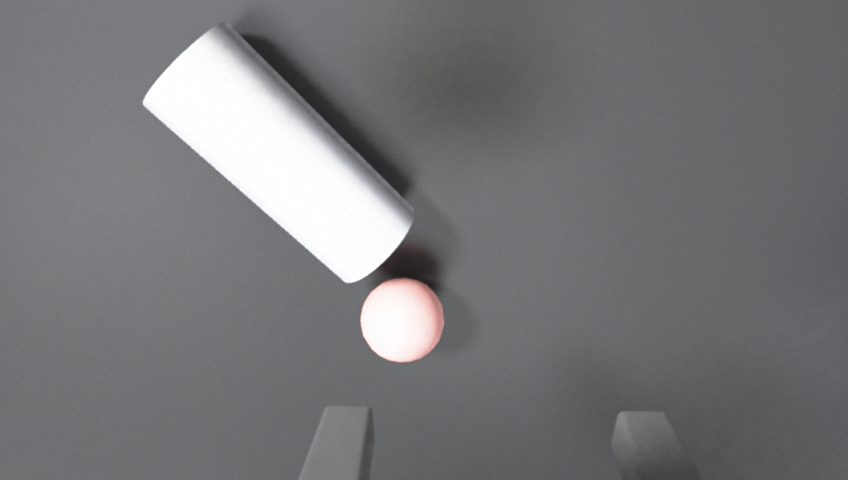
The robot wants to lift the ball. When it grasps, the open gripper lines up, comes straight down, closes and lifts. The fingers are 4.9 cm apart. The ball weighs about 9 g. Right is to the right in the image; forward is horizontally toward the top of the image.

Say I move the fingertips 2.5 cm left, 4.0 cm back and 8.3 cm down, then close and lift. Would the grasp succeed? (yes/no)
yes

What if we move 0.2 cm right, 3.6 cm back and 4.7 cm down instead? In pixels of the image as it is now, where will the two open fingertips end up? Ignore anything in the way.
(402, 390) and (561, 392)

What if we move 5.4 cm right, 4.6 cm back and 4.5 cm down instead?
(569, 422) and (728, 425)

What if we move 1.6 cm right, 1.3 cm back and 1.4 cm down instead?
(451, 418) and (660, 421)
